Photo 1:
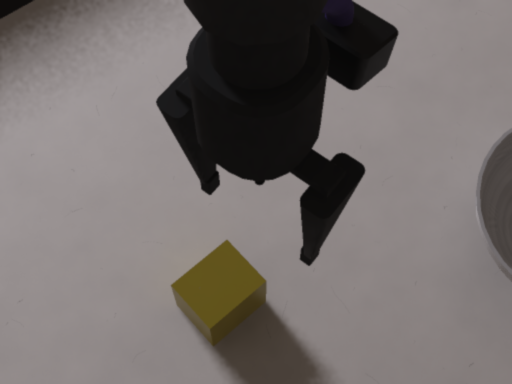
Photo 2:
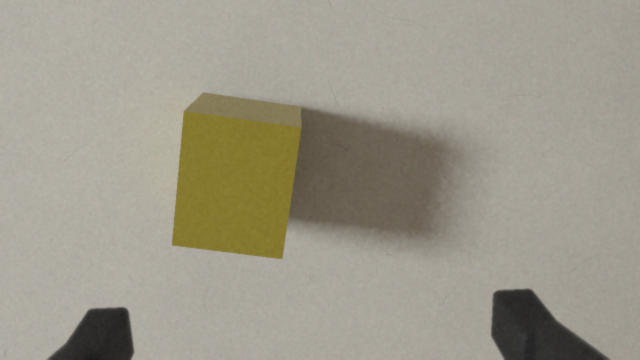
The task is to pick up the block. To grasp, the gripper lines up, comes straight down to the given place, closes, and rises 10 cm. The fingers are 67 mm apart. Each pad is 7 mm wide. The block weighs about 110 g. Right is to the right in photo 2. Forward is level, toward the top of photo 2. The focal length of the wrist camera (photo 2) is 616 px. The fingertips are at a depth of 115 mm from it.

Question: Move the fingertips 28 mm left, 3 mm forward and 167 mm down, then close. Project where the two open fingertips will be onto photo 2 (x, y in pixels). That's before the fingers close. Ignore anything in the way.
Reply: [165, 130] and [316, 124]

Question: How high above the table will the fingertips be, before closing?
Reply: 13 mm

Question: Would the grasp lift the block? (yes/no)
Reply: yes

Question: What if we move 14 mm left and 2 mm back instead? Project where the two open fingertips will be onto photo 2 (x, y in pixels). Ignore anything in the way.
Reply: [57, 341] and [416, 325]

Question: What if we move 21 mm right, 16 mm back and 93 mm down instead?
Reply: [270, 228] and [467, 220]

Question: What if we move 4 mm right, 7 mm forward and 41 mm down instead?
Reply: [190, 219] and [461, 208]
